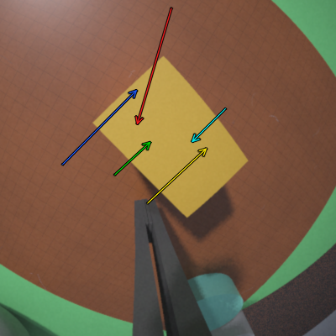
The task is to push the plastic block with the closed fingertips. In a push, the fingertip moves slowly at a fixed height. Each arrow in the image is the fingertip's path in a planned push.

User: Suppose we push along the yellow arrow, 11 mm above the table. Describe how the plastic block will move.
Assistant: It slides, and turns counterclockwise by about 50° (seen from above).
